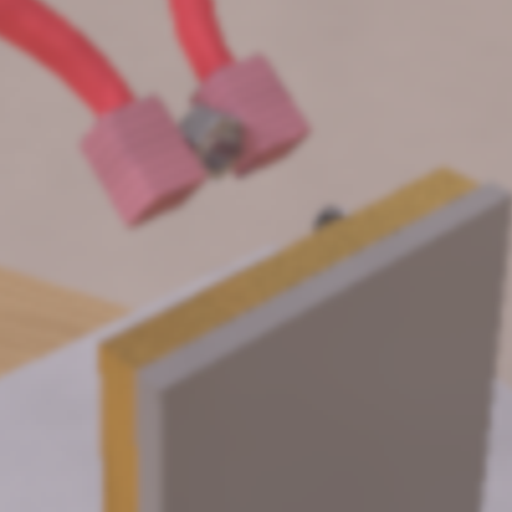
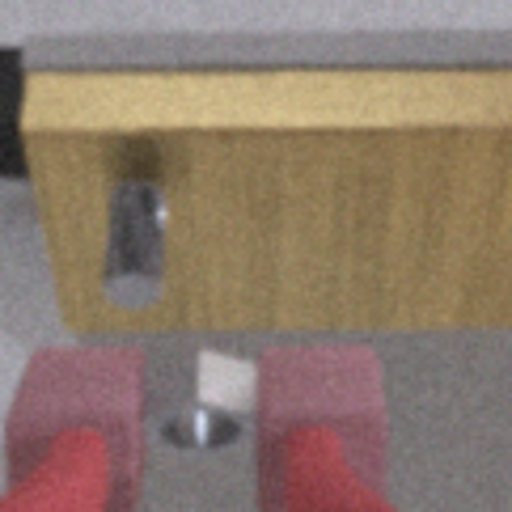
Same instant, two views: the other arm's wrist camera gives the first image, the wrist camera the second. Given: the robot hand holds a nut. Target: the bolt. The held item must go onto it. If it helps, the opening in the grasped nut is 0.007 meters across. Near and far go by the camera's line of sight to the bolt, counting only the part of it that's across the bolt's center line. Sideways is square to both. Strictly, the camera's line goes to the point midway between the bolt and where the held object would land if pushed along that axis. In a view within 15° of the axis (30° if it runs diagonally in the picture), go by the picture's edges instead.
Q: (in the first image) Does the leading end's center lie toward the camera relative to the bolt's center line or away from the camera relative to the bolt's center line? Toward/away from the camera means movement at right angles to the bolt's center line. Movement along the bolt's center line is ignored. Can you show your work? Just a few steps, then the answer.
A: The first image: leading end at (221, 149), bolt at (324, 222)
The second image: leading end at (200, 378), bolt at (132, 294)
Let g be the gap along the axis, d the offset away from the first image's camera, and s the offset downward in the first image
s ≈ -2.0 mm
In the first image it looks 18.1 mm out along the axis: 0.81 g - 0.58 d = 18.1
In the second image it looks 7.0 mm out along the axis: 0.85 g + 0.38 d + 0.36 s = 7.0
Solving: g = 14.2 mm, d = -11.4 mm
Answer: Toward
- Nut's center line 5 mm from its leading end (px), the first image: (197, 136)
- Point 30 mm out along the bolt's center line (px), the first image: (188, 146)
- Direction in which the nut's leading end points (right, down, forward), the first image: [0.73, 0.30, -0.61]
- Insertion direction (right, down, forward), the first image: [0.71, 0.31, -0.63]
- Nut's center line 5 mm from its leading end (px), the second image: (201, 430)
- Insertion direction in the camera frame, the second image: [0.00, -0.78, 0.63]
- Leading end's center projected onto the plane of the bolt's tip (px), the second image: (204, 243)
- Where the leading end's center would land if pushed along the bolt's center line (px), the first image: (289, 186)
